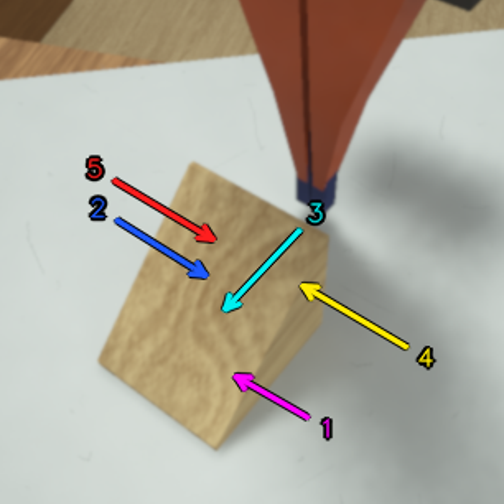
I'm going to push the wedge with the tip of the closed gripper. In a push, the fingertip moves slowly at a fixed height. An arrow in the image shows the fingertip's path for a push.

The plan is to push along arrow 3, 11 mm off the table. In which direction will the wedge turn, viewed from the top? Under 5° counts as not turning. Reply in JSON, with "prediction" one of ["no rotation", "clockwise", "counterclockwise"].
{"prediction": "no rotation"}
